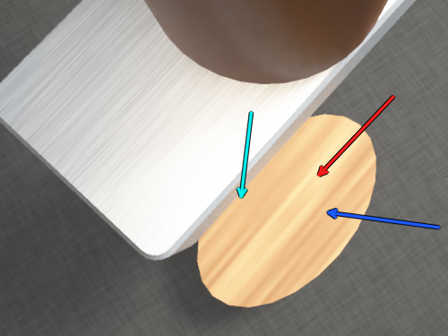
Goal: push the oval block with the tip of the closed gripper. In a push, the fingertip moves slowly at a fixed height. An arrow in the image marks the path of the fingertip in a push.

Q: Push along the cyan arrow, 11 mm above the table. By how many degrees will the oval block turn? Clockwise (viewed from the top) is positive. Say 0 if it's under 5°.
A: -21

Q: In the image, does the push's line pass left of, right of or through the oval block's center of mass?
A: Left of it

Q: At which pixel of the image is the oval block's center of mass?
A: (286, 208)

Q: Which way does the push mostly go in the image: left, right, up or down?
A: down

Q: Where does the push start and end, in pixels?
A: From (251, 112) to (241, 196)
